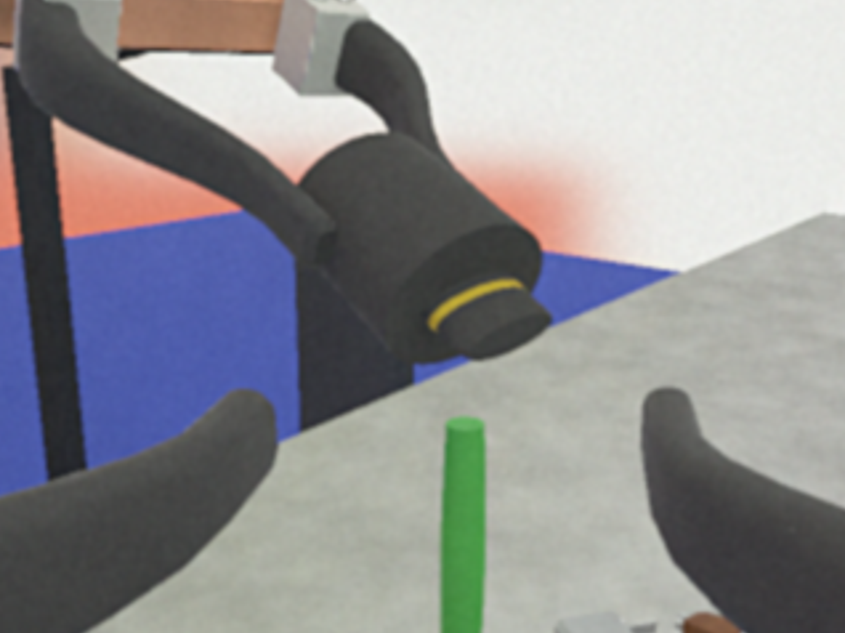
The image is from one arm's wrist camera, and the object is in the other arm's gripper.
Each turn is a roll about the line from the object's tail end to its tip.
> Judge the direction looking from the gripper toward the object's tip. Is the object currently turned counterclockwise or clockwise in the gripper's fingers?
clockwise
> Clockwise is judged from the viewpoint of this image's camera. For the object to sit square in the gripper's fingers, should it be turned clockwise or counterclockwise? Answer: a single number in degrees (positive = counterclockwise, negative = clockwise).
-10.6
